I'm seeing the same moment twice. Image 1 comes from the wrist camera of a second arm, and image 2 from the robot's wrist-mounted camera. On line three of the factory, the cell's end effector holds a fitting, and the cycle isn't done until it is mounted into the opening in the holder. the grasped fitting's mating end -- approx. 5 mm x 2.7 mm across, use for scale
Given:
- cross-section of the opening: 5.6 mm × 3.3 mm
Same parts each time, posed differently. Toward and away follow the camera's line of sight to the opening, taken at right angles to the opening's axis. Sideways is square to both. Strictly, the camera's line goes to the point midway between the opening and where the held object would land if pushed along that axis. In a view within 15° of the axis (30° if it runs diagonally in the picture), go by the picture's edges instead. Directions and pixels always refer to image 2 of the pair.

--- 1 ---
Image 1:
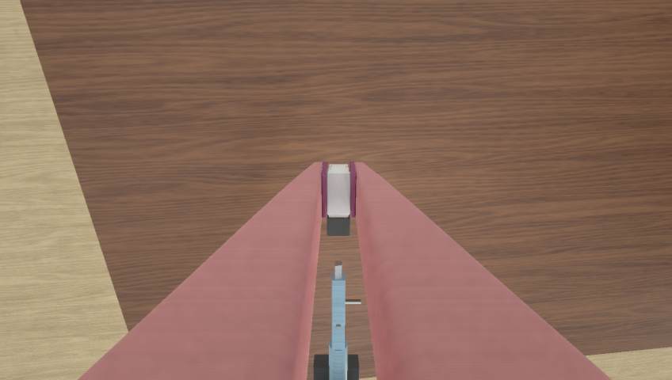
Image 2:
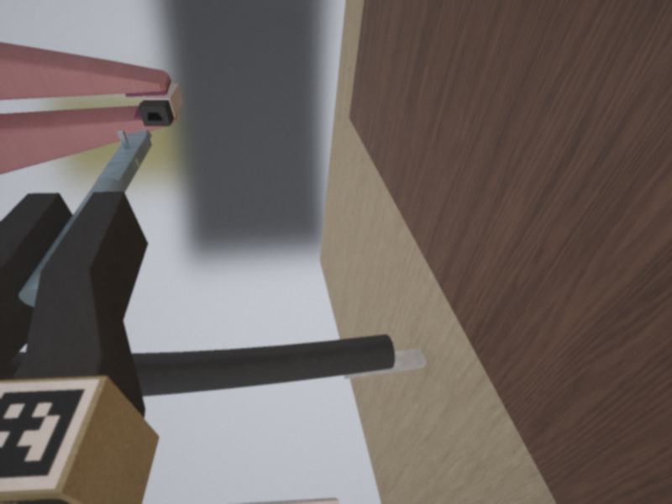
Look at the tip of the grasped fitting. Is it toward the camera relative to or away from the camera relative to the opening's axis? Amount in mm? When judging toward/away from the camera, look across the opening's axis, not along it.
0.0 mm

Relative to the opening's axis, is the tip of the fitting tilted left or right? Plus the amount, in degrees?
0°

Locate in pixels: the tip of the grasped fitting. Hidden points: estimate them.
(144, 132)

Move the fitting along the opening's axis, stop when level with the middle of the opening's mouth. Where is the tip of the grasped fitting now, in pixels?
(154, 116)

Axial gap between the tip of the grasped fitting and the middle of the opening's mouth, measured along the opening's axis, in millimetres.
12.9 mm

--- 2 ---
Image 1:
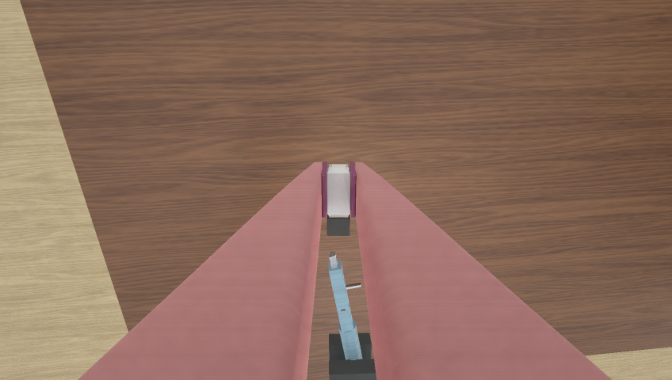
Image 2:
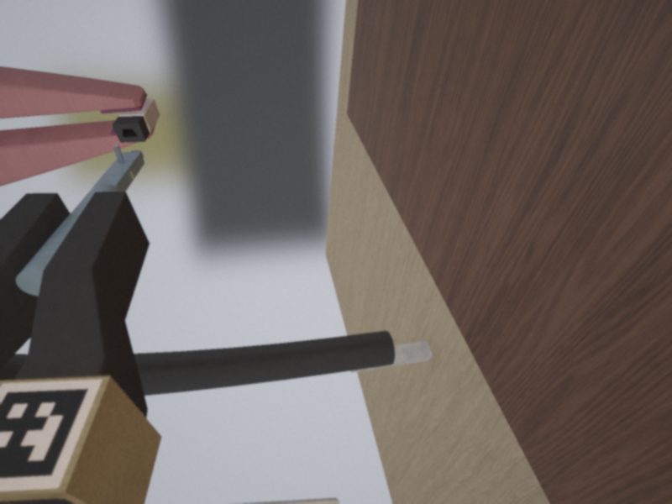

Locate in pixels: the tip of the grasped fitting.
(137, 153)

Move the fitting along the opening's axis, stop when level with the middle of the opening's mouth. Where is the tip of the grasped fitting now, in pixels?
(145, 137)

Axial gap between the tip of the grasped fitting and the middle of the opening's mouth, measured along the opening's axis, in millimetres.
11.7 mm

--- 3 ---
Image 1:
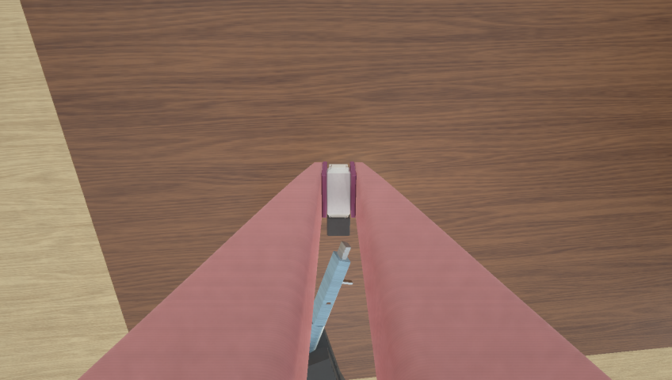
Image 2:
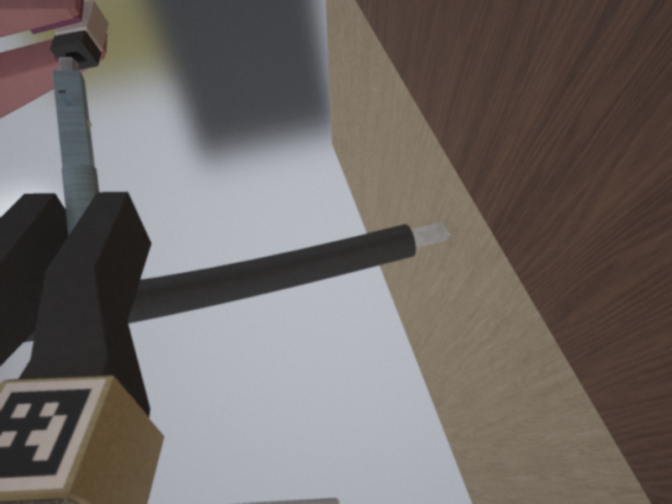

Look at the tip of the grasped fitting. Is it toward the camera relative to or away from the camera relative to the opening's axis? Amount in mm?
toward, 2.9 mm

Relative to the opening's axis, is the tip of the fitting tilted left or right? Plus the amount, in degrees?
left, 16°

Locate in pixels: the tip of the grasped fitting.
(67, 60)

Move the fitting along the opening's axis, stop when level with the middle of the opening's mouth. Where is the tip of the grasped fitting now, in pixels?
(71, 47)

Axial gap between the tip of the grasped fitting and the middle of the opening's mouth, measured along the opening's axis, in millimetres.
5.9 mm

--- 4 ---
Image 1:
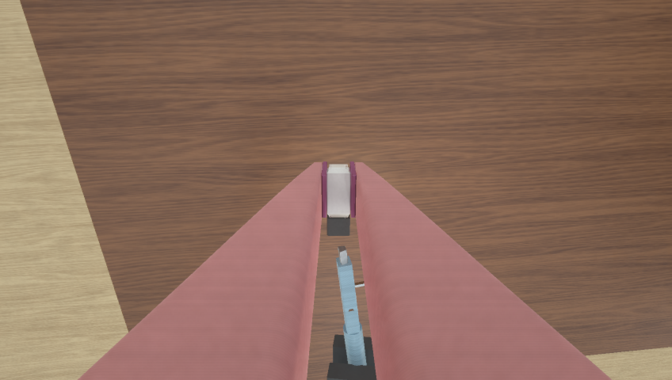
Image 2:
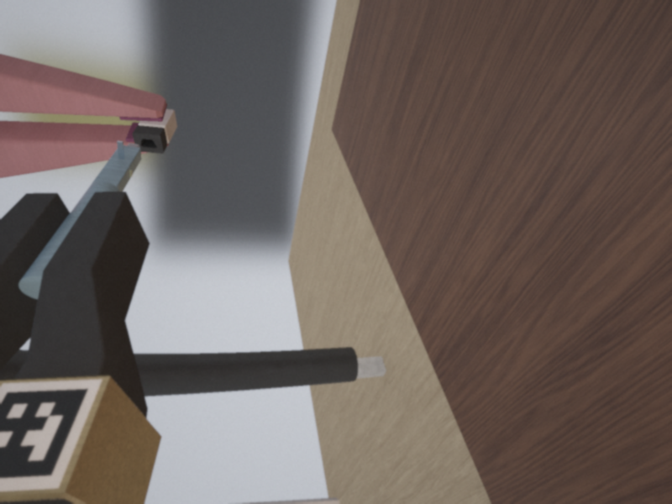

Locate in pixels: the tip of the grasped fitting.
(134, 146)

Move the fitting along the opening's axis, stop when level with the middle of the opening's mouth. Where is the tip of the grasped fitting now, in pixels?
(138, 139)

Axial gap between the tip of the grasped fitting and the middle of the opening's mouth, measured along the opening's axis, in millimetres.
5.6 mm
